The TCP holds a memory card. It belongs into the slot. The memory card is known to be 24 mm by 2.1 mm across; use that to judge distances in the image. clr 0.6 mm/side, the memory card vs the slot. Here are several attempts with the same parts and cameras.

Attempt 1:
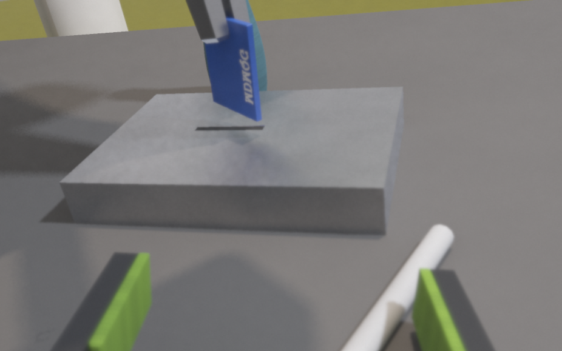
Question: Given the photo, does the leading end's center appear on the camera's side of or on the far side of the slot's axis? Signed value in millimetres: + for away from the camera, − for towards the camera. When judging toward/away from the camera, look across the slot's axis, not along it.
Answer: -1.7
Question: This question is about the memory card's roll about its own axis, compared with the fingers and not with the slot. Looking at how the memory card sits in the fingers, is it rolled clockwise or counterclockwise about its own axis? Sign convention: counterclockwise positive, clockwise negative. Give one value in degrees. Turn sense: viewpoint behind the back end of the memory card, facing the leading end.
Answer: +5.1
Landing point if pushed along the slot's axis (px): [239, 128]

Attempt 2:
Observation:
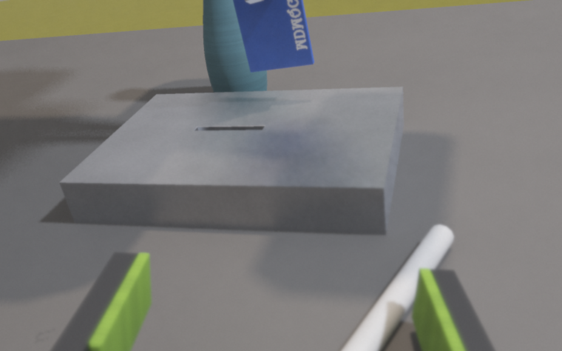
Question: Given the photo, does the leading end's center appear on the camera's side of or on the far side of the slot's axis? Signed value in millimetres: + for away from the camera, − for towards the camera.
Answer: +17.0
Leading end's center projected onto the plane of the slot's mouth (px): [286, 100]

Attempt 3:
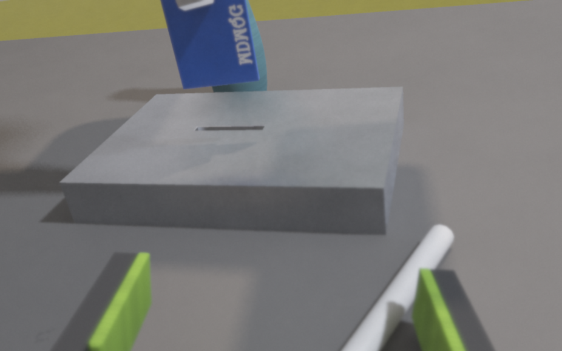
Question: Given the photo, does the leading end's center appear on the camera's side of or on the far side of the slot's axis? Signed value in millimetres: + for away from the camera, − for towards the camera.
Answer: -12.6
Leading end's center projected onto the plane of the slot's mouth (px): [232, 142]

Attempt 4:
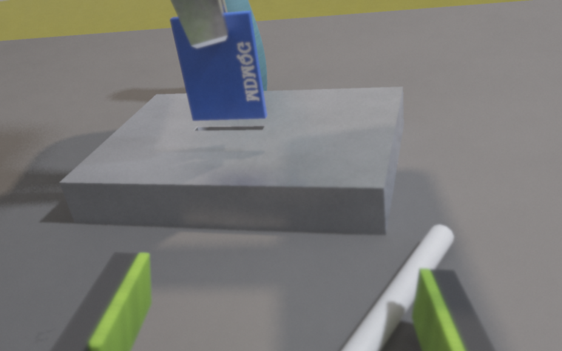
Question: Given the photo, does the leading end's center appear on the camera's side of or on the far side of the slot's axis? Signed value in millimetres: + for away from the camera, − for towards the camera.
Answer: -18.6
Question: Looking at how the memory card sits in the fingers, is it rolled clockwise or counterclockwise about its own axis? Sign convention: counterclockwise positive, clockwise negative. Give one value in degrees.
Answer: -15.3
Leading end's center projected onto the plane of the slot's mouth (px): [235, 150]
